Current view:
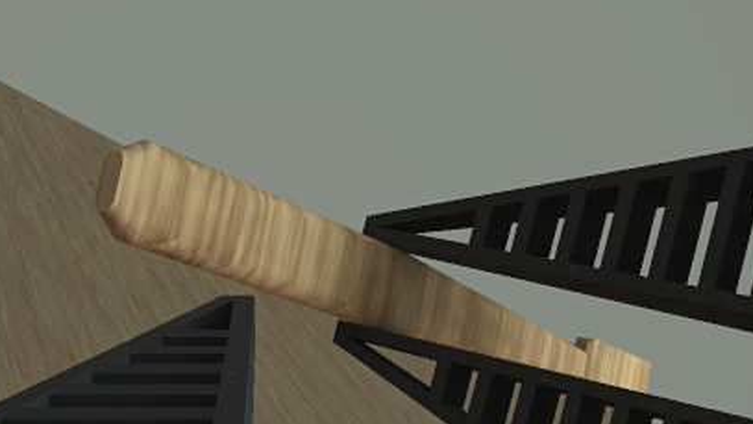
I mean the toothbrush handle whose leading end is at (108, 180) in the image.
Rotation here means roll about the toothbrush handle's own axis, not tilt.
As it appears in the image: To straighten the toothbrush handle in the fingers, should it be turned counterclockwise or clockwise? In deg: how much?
Clockwise, 5°
